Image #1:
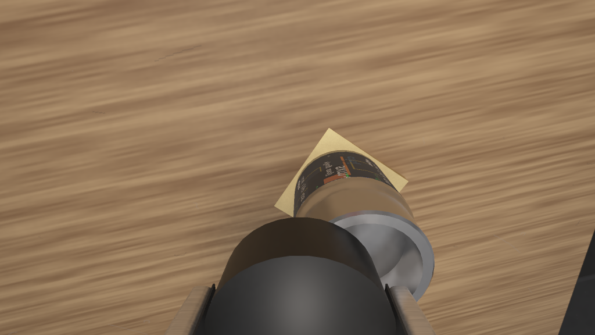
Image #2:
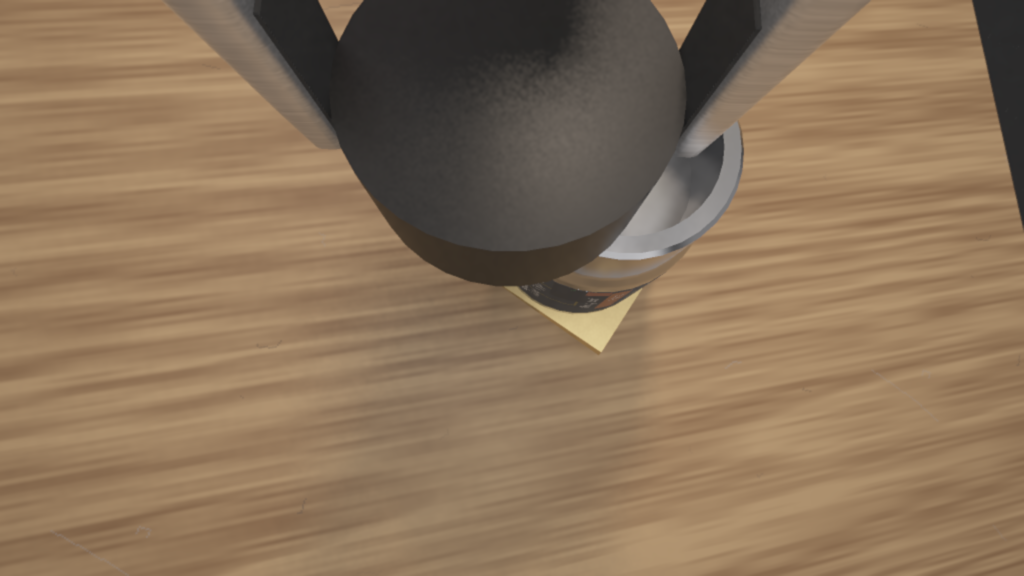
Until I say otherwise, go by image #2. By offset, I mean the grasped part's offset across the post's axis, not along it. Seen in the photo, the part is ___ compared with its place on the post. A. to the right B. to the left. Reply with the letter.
B
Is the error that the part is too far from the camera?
No
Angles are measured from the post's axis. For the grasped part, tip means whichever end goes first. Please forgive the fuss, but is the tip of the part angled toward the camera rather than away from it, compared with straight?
Yes
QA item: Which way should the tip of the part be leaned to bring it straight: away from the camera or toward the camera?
The tip should be leaned 2° away from the camera.
